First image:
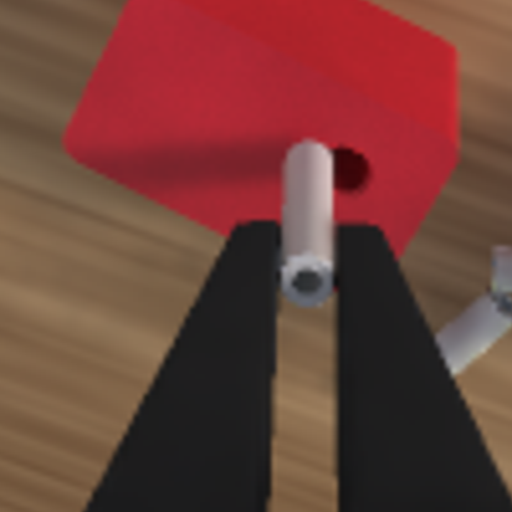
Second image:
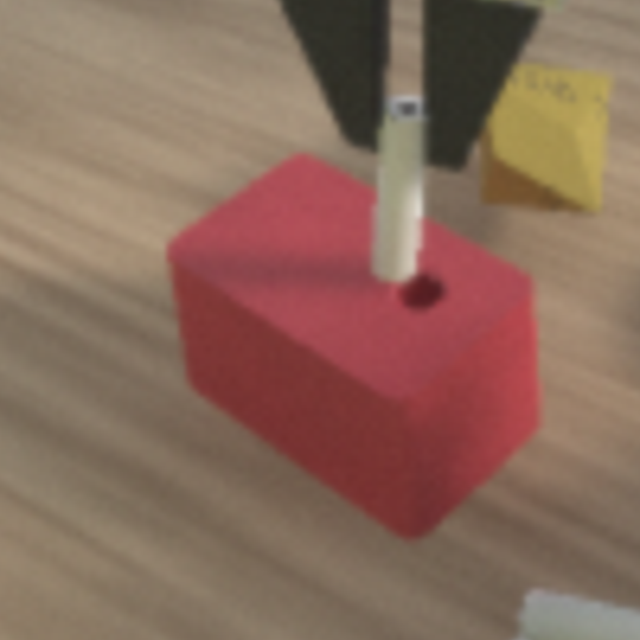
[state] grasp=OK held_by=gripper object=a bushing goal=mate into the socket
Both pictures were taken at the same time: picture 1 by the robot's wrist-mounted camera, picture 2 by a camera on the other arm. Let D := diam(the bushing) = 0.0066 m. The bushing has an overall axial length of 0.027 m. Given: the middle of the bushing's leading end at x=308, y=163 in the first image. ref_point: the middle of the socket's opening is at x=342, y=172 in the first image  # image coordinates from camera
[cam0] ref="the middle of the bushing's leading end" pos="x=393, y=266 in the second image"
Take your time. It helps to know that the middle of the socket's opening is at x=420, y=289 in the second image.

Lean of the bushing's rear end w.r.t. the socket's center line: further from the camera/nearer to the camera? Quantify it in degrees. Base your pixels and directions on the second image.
Further, 3 degrees

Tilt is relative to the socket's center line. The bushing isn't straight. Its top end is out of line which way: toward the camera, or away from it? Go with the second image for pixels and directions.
away

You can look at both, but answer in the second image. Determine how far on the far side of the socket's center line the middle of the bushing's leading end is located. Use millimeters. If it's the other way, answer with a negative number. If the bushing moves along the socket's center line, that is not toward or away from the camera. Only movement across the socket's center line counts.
3.5

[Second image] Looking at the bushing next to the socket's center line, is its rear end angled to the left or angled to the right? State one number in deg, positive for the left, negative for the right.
-9

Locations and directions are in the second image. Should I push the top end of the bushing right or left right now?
Left

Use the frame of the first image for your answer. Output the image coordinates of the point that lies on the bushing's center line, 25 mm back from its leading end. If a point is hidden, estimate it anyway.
x=307, y=269

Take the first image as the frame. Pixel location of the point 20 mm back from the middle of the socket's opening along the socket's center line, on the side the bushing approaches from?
x=326, y=267

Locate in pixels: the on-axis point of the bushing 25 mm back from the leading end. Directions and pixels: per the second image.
x=406, y=122

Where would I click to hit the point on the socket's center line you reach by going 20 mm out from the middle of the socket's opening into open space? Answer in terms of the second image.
x=410, y=179

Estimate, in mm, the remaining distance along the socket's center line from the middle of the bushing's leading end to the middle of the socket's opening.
1.6 mm

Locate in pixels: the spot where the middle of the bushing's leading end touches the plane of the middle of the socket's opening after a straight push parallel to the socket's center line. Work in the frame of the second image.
x=394, y=275

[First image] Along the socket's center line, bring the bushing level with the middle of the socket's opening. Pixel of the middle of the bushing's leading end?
x=310, y=156
